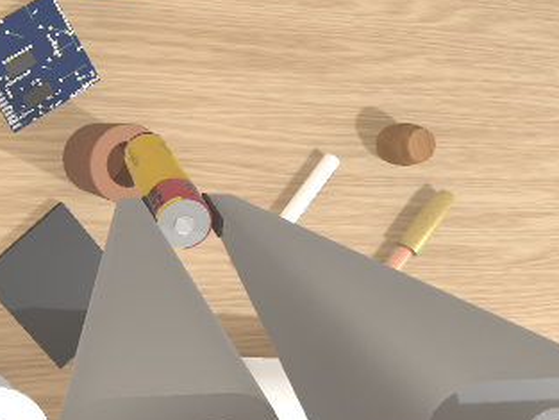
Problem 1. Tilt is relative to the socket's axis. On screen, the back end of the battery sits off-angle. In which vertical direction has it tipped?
Down
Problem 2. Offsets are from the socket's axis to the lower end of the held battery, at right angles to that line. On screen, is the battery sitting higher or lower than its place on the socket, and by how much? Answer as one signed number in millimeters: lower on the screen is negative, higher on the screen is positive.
+4.6 mm
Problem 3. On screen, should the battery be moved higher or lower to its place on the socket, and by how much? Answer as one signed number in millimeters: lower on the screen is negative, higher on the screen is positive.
-4.6 mm
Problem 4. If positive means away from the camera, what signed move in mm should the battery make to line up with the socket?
+4.6 mm
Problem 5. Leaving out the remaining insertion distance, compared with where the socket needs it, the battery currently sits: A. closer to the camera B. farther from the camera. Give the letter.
A
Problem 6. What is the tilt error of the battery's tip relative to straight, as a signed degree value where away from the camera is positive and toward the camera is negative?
+10°
